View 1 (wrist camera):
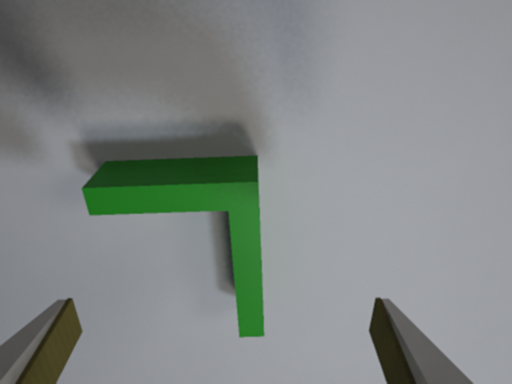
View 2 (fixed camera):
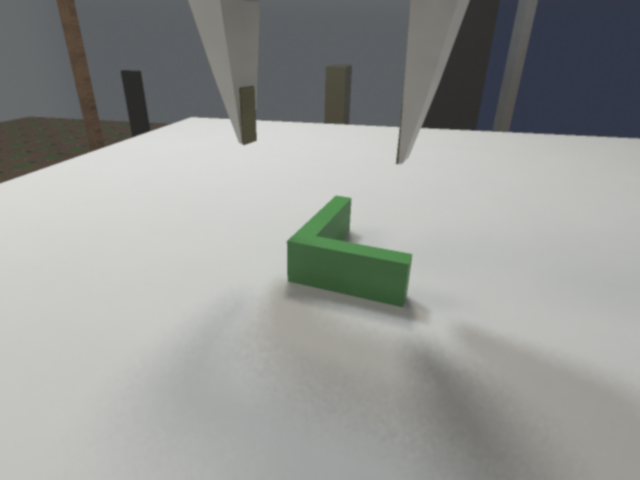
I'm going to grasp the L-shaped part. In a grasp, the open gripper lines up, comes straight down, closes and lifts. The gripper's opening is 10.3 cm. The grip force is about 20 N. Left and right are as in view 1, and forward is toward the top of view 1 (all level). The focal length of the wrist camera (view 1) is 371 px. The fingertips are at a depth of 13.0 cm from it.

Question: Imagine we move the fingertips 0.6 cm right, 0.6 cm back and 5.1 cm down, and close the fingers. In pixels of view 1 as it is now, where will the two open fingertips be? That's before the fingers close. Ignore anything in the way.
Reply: [137, 242] and [352, 241]

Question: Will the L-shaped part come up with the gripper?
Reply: No
